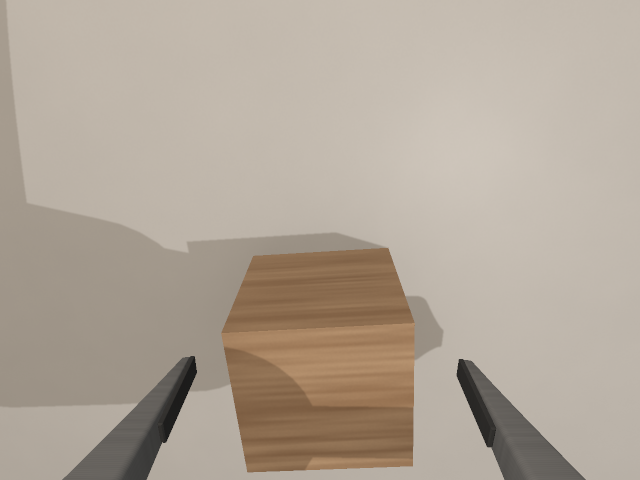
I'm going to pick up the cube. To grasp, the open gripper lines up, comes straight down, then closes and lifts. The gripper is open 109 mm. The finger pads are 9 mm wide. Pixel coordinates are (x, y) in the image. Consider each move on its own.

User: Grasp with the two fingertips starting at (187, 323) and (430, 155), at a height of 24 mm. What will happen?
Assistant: It slips out as the fingers close.

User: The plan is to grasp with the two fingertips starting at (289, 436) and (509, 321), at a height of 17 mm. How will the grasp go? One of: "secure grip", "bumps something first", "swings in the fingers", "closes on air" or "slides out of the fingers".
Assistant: slides out of the fingers

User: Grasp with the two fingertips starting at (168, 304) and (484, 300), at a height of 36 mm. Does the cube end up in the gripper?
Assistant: Yes.

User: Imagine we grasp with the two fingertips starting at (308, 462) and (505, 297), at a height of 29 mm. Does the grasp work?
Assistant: No

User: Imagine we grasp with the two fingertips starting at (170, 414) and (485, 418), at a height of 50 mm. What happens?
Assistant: It's held firmly, and lifts cleanly.

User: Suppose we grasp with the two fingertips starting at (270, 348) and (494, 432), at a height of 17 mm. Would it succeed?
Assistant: No
